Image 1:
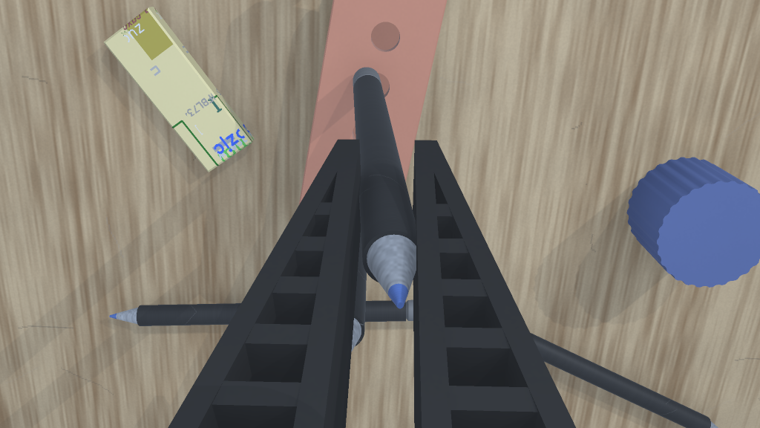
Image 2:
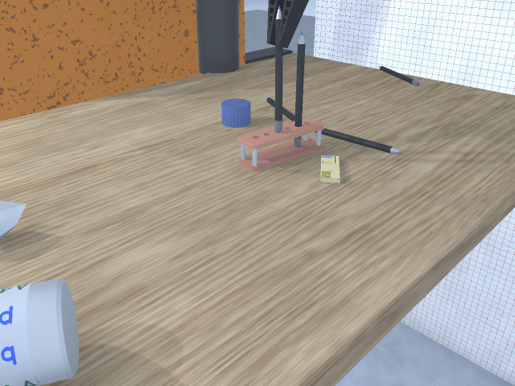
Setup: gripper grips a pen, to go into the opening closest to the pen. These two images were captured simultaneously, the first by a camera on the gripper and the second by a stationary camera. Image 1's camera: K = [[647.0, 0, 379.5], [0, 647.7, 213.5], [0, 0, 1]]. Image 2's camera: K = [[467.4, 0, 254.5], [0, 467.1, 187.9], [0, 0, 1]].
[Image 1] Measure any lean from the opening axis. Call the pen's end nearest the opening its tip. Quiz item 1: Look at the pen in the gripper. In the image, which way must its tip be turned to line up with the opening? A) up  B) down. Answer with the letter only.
B
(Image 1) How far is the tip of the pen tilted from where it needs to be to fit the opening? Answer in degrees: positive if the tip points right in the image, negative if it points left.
-3°
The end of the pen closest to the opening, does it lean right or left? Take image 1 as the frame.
It leans left.
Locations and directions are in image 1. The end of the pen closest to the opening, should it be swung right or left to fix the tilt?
It should be swung right.
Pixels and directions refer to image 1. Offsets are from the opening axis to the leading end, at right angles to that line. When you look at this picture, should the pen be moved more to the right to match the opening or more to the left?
right
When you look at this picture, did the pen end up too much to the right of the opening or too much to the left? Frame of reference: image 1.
left
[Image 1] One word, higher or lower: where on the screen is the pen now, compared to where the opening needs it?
higher
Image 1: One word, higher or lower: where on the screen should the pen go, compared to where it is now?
lower
